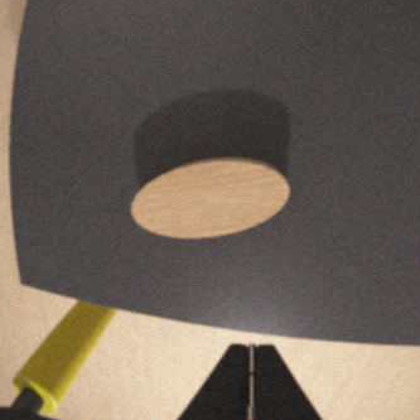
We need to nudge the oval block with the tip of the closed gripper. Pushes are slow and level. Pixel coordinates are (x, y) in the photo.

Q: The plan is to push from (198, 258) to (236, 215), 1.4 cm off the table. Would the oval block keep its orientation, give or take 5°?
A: No
